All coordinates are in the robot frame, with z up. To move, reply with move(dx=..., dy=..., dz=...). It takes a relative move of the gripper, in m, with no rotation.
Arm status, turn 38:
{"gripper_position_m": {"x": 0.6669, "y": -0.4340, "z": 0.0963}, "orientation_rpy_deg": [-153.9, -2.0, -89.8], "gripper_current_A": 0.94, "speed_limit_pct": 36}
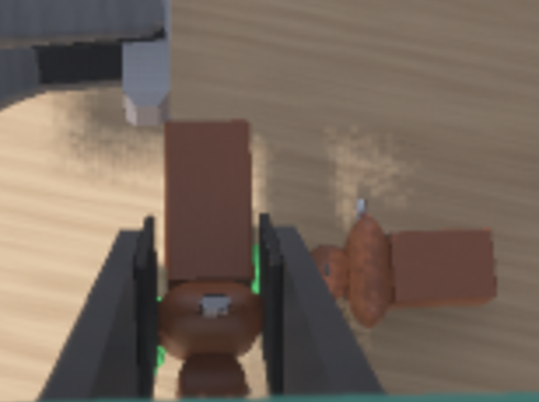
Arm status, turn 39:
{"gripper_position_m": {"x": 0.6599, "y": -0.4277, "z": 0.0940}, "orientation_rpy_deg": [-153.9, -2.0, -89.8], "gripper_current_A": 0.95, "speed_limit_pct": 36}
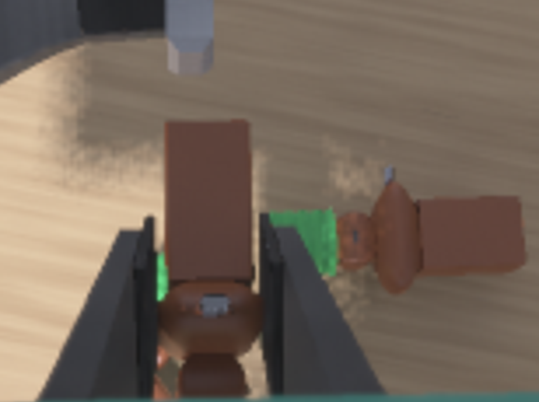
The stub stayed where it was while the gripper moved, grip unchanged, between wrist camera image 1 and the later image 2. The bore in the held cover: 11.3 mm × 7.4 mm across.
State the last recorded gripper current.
0.95 A
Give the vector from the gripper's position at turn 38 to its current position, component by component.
{"x": -0.0070, "y": 0.0063, "z": -0.0023}
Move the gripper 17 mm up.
move(dx=0.0000, dy=0.0000, dz=0.0170)
